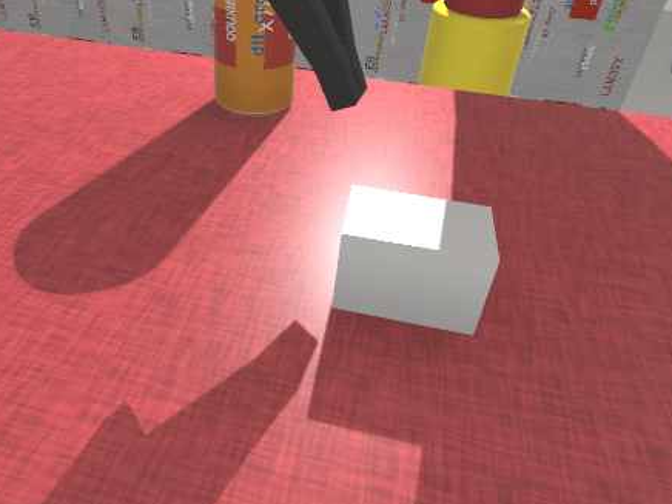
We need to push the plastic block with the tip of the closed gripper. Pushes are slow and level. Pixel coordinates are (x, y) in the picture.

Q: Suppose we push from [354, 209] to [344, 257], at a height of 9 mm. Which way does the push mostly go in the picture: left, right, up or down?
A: down

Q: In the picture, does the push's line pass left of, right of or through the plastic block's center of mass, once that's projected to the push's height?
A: Left of it

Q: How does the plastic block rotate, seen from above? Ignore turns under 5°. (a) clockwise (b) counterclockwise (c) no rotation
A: b
